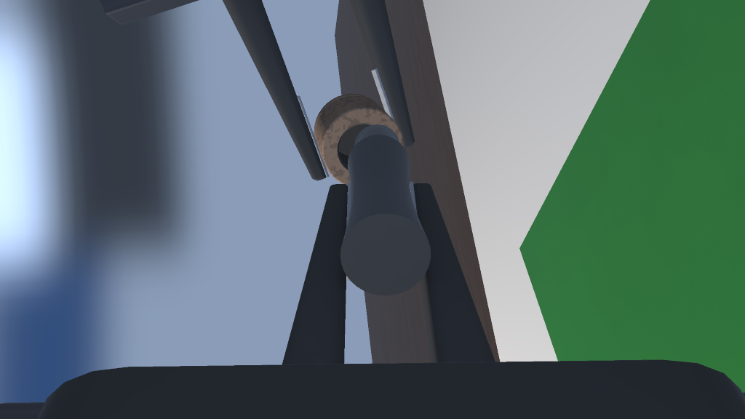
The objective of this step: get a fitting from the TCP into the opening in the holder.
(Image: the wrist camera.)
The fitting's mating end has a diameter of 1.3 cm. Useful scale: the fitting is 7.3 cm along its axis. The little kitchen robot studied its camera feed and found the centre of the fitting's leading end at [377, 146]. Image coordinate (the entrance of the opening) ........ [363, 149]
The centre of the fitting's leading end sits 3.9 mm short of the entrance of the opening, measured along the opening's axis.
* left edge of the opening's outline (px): [339, 150]
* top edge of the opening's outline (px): [363, 124]
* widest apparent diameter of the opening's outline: 49 px
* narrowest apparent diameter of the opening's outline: 47 px
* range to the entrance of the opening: 18.3 cm
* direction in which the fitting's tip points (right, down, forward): [-0.01, -0.36, 0.93]
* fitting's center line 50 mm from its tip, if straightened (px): [422, 206]
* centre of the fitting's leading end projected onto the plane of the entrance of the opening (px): [374, 142]

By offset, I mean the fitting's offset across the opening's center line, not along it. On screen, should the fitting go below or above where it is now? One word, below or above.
below

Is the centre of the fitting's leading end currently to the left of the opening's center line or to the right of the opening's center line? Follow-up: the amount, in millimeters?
right, 3.2 mm

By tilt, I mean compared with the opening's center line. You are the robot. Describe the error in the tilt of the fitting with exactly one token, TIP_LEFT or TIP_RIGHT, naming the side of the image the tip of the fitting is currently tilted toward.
TIP_RIGHT

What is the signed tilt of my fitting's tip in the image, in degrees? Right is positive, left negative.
10°
